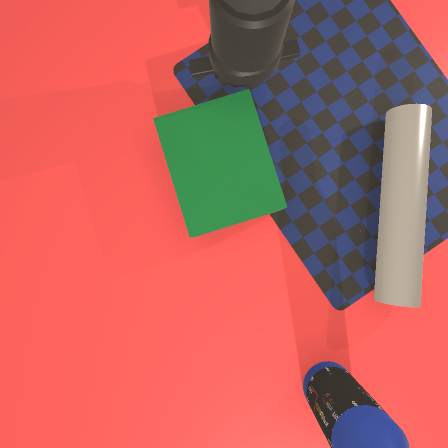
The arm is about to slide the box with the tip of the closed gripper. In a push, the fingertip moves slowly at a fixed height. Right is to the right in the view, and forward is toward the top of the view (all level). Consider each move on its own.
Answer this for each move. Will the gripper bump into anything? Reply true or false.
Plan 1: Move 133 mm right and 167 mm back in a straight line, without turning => true
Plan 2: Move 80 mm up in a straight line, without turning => false
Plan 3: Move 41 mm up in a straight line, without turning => false
